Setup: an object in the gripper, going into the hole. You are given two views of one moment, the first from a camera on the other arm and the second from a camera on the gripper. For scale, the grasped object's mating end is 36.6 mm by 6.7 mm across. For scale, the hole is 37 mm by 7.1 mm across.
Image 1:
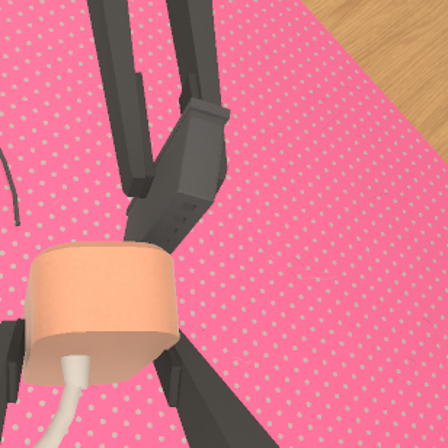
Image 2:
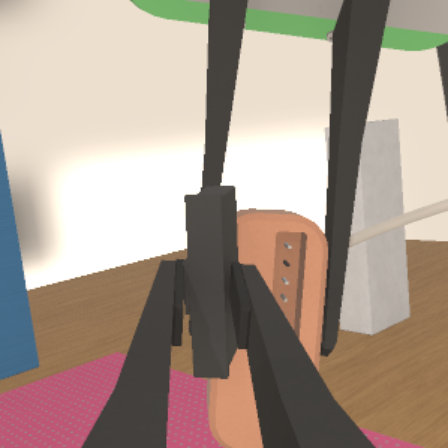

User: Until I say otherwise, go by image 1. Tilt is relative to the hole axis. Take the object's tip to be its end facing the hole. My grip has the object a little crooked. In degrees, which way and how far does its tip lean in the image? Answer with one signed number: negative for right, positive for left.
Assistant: 13°
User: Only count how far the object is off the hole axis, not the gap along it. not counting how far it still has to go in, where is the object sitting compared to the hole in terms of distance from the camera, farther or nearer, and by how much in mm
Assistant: nearer, 7 mm
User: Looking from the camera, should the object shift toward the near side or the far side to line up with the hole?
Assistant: Far side
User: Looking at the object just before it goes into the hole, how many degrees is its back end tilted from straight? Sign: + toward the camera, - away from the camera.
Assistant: -9°
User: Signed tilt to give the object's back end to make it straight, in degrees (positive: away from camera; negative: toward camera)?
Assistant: -9°
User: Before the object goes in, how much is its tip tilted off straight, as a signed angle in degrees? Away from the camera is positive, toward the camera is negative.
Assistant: -9°
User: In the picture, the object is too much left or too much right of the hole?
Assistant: Too much right
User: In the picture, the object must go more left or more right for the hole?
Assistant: More left
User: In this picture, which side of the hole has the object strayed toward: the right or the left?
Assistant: It has strayed toward the right.
